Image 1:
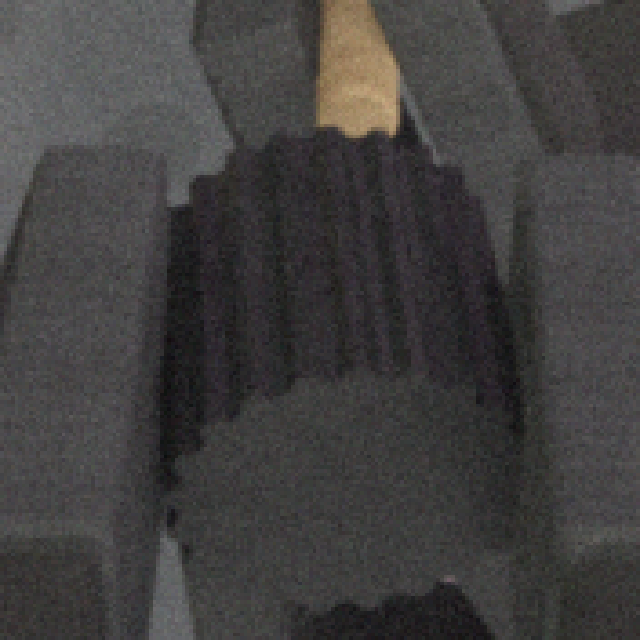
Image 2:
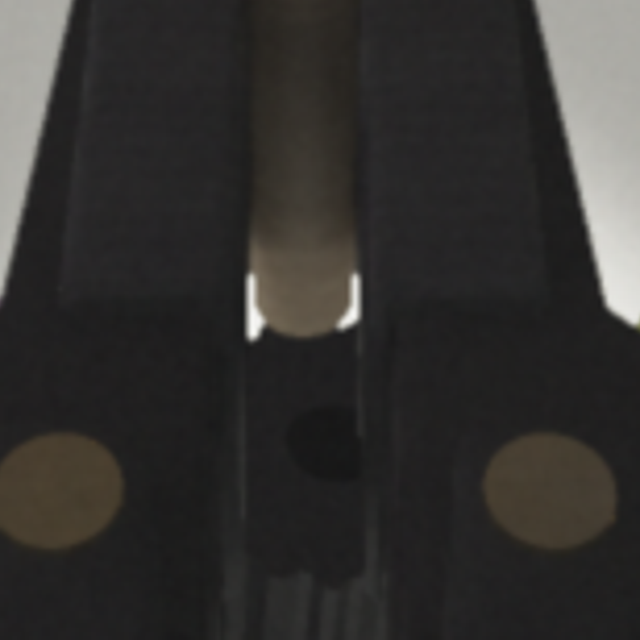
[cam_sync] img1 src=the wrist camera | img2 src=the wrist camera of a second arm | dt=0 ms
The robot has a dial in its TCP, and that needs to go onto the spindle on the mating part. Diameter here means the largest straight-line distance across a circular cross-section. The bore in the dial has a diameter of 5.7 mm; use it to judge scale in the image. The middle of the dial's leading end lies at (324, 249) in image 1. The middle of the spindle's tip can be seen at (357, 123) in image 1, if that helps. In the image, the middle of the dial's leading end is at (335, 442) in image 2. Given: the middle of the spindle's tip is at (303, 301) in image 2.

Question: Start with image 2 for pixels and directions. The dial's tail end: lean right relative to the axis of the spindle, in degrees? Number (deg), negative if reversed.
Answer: -4
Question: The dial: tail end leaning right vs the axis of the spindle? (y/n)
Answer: No
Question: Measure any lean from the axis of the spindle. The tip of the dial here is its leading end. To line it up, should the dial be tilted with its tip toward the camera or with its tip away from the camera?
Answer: Tilt it 6° with its tip toward the camera.
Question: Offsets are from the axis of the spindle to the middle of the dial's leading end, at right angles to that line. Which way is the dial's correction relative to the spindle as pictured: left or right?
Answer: Left
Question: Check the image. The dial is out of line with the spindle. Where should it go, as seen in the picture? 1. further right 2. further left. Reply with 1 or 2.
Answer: 2
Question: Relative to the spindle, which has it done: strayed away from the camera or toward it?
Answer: away
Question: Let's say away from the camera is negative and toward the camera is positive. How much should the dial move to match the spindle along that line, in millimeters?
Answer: +0.8 mm
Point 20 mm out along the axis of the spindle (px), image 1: (355, 340)
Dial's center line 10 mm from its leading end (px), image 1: (339, 378)
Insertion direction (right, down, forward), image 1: [-0.01, -0.53, 0.85]
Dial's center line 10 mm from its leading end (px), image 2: (321, 568)
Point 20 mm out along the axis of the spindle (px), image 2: (303, 540)
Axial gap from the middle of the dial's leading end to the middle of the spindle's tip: 12.4 mm
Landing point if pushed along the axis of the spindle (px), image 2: (337, 290)
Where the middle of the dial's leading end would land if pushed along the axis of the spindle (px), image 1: (328, 122)
